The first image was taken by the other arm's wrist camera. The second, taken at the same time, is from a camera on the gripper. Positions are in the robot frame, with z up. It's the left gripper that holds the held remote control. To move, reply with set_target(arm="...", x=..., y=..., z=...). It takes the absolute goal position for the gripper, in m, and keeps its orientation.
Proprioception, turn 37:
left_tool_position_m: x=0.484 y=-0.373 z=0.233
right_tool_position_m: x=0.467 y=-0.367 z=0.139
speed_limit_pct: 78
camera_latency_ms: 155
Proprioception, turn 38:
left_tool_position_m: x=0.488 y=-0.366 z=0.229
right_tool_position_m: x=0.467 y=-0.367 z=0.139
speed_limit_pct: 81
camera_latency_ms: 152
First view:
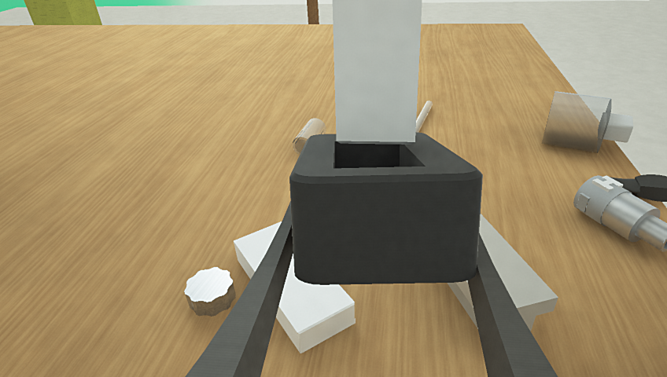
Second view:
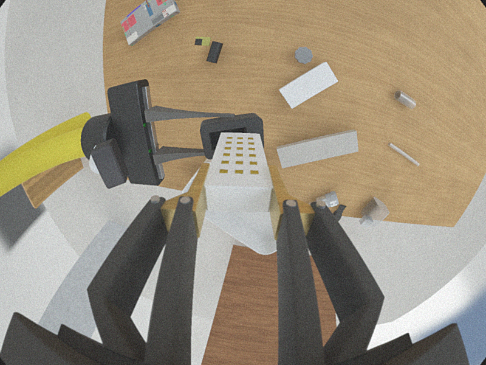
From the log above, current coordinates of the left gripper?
x=0.488 y=-0.366 z=0.229
